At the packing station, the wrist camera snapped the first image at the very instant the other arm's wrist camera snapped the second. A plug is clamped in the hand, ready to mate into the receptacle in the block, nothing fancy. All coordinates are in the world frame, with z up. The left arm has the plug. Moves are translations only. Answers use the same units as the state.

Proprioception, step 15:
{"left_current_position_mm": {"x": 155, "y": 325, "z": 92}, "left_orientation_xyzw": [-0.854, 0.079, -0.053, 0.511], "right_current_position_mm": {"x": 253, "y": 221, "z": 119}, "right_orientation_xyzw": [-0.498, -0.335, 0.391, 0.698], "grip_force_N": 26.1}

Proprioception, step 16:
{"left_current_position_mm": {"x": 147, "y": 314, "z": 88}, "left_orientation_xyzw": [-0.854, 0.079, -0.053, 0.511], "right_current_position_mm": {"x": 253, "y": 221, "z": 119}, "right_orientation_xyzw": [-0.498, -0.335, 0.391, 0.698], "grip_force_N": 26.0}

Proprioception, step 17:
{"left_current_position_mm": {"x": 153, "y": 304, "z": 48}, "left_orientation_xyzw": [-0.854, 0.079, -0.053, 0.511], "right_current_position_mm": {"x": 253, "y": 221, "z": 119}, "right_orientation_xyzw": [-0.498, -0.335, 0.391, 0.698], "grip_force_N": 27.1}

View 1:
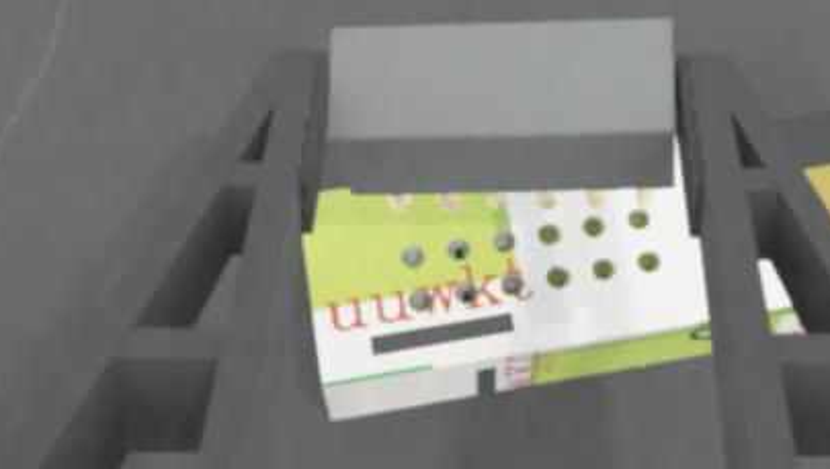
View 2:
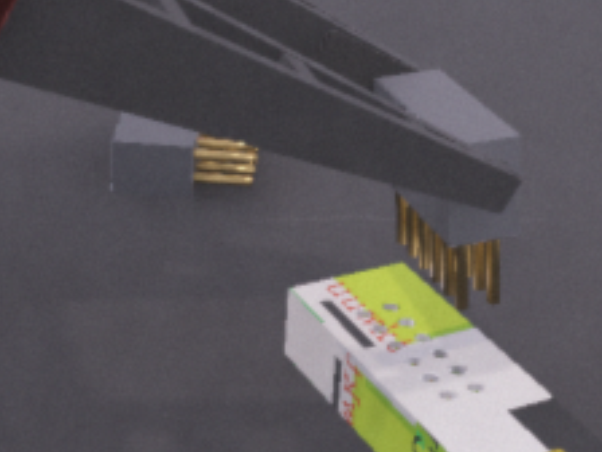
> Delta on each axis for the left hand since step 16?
{"x": 6, "y": -10, "z": -40}
